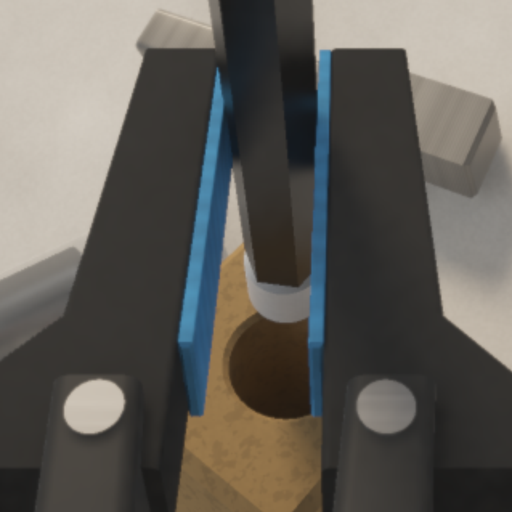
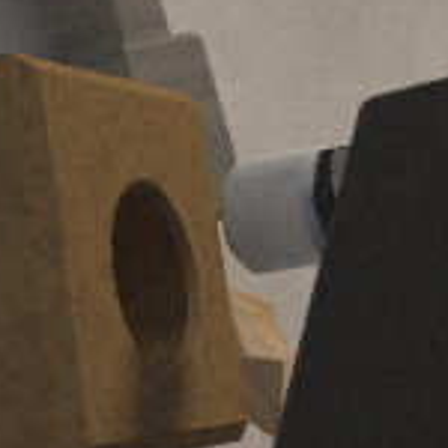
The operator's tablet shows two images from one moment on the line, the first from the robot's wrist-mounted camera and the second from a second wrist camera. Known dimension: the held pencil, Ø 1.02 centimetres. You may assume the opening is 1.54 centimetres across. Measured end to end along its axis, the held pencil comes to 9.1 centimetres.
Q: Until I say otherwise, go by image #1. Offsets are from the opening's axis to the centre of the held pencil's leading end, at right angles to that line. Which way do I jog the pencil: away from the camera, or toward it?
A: toward

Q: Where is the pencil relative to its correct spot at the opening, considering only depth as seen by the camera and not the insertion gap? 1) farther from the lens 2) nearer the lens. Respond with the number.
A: 1

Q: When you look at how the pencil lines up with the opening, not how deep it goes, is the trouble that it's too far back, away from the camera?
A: Yes

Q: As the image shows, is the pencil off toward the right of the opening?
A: Yes

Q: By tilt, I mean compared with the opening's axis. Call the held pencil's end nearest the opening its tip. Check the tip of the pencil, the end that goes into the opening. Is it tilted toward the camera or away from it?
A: Away from it

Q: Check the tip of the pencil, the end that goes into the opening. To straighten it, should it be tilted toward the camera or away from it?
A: Toward the camera
